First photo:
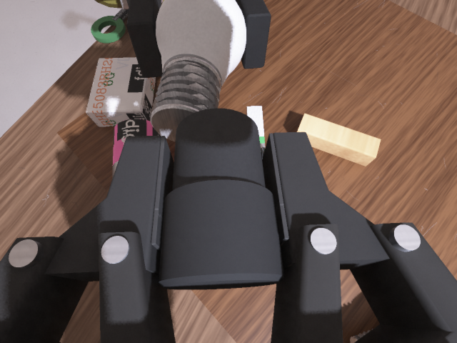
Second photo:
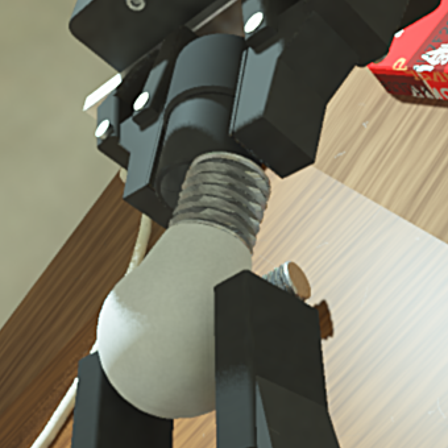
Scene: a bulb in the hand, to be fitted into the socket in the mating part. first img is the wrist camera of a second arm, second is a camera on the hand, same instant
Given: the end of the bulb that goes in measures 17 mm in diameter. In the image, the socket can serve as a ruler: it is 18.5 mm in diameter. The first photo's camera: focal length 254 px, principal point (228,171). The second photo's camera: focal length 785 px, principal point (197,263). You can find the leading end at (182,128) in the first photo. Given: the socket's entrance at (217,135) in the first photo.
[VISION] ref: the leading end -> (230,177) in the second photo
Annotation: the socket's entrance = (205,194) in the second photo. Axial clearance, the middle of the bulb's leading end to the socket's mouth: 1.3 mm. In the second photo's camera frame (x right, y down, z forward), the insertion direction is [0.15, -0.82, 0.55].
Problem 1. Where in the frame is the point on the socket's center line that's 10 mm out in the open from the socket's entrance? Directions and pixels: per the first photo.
(216,105)
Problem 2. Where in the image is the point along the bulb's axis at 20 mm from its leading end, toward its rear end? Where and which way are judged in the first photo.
(194,71)
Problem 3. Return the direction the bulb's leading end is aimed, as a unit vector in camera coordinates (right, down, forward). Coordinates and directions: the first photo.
[-0.10, 0.90, -0.43]
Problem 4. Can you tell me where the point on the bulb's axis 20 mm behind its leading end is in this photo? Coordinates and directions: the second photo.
(202,263)
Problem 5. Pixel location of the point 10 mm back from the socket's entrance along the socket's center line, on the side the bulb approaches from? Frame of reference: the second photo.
(197,233)
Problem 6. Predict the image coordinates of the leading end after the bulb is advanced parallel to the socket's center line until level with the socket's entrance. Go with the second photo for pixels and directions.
(231,172)
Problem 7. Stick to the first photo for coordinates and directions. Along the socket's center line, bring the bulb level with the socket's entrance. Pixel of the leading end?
(181,132)
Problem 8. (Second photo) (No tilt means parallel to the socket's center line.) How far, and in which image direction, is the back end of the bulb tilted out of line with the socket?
7° to the left
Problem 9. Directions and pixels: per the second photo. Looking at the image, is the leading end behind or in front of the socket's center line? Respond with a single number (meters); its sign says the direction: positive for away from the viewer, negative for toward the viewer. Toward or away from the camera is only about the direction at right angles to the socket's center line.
-0.008
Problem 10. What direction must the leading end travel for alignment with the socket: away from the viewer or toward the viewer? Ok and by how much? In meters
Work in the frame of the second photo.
Away, 0.008 m
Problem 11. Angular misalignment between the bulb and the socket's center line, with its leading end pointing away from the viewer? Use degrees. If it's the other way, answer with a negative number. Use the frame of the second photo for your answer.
-5
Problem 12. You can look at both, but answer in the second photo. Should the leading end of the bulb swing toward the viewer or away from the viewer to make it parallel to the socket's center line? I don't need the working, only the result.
Away
